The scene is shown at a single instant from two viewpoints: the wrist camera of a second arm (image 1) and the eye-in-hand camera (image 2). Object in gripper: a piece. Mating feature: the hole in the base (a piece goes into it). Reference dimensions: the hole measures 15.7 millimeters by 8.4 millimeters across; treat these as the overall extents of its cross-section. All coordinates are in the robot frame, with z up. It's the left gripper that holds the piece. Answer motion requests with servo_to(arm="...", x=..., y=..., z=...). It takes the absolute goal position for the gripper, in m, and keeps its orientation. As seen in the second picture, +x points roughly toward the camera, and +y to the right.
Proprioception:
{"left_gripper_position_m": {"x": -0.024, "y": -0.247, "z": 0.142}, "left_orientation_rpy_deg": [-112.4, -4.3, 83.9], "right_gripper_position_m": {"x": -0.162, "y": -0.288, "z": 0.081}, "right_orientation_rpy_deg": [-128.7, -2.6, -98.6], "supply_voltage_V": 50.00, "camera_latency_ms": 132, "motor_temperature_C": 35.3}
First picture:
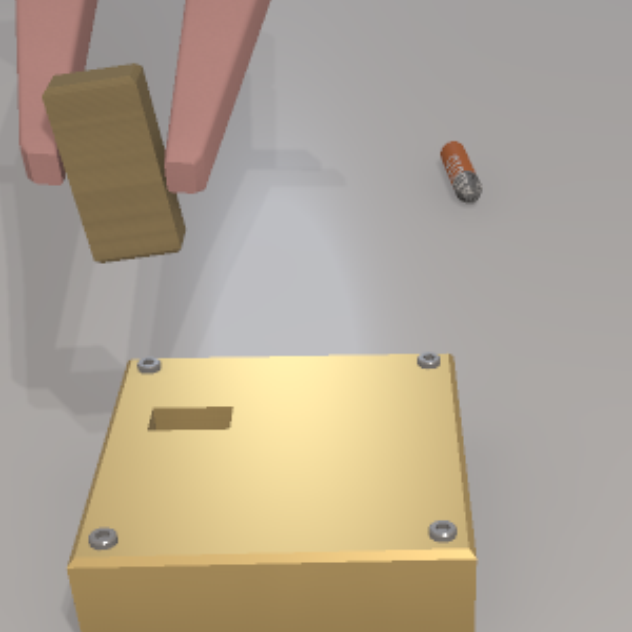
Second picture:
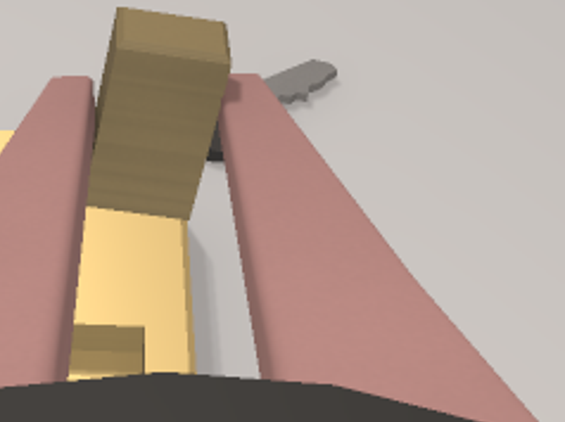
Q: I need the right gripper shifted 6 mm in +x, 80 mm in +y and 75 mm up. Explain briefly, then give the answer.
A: Now at {"x": -0.162, "y": -0.288, "z": 0.081}
Move by {"x": 0.006, "y": 0.080, "z": 0.075}
x: -0.162 + 0.006 = -0.156
y: -0.288 + 0.080 = -0.208
z: 0.081 + 0.075 = 0.156
So: servo_to(arm="right", x=-0.156, y=-0.208, z=0.156)
